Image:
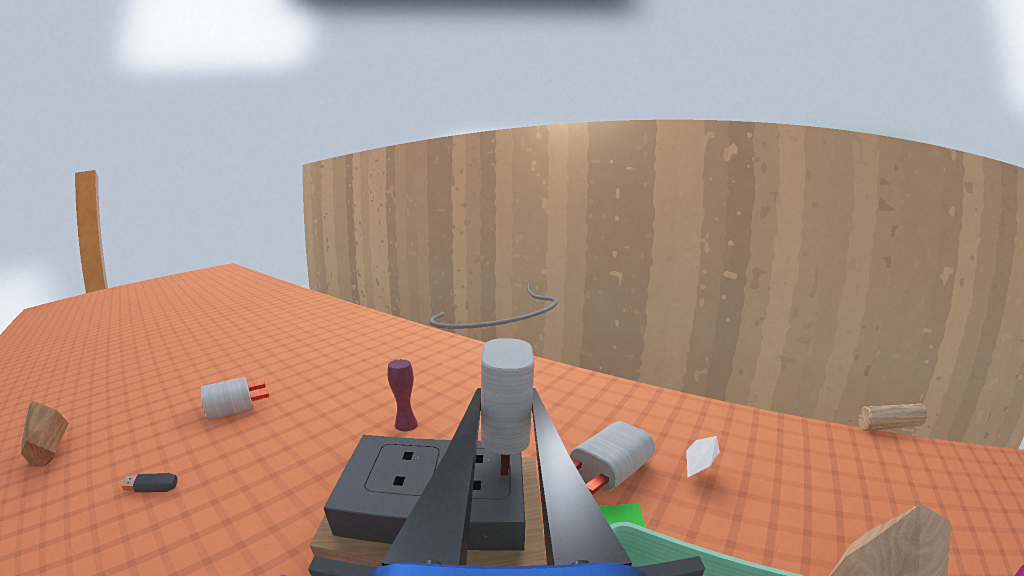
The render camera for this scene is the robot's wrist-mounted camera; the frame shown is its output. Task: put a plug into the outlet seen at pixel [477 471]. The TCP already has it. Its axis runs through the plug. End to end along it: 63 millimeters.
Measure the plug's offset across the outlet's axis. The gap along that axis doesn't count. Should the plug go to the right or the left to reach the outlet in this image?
The left
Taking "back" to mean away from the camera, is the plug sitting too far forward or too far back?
too far back
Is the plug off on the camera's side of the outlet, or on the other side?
the other side
